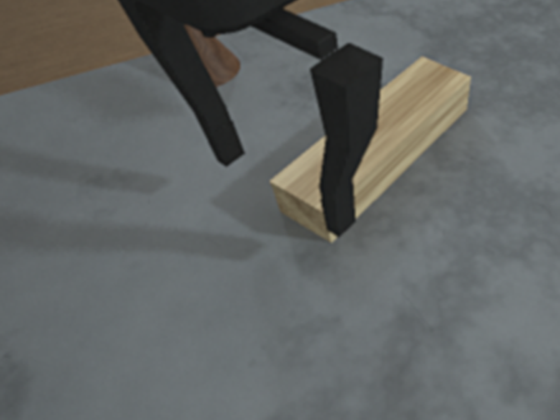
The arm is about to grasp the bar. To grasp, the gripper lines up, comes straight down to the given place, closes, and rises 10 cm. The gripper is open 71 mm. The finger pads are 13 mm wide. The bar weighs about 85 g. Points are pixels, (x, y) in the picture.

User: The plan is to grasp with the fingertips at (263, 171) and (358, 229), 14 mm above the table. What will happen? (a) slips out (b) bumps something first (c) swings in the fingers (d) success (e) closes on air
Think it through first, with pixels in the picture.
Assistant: Way in: clear.
The fingers overlap it by 10 mm from their tips.
Width at the pads: 38 mm
Once gripped, the pads press on it head-on.
Weight: about 85 g
Center of mass: (381, 140), 64 mm horizontally from the middle of where it's gripped
The pads can hold that.
Answer: d
